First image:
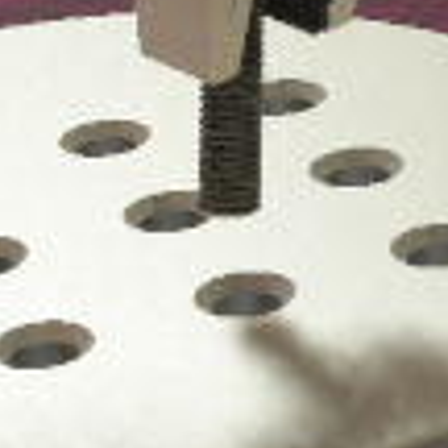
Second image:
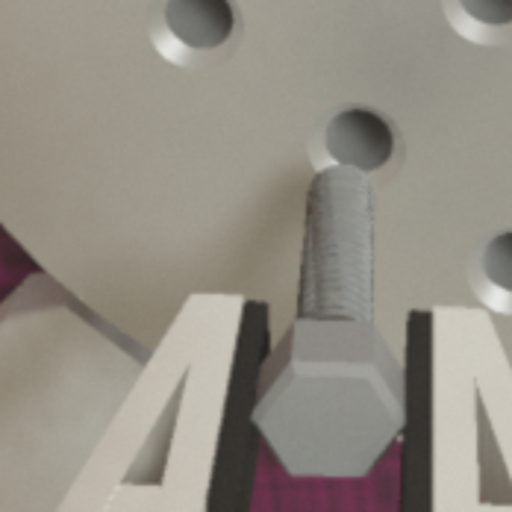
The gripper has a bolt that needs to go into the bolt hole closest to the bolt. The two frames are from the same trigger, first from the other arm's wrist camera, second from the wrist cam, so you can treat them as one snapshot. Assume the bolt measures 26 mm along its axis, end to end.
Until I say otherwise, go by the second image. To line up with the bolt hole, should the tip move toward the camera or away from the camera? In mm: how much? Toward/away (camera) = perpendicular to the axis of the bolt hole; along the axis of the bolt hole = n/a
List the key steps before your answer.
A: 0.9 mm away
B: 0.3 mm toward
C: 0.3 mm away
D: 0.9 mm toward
The second image: tip at (341,191), bolt hole at (356,148)
The first image: tip at (229,208), bolt hole at (245,294)
Let g be the gap along the axis, d the offset away from the second image's camera, and s the offset to the right in the second image
s ≈ -0.2 mm
In the second image it looks 3.8 mm out along the axis: 0.54 g + 0.84 d = 3.8
In the first image it looks 7.9 mm out along the axis: 0.9 g - 0.34 d + 0.28 s = 7.9
Solving: g = 8.5 mm, d = -0.9 mm
Answer: A
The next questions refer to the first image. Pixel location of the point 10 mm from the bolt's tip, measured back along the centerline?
(230,102)
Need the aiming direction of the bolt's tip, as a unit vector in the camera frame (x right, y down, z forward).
[-0.02, 0.91, 0.41]
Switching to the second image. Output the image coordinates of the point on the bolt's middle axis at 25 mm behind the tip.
(329,417)
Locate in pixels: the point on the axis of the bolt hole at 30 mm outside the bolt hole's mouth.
(285,376)
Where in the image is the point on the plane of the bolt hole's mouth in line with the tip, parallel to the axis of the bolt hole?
(357,140)
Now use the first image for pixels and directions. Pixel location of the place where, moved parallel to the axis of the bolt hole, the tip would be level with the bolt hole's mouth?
(237,292)
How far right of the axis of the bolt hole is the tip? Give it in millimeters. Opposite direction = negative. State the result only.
-0.7
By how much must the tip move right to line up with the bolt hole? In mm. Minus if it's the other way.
0.7
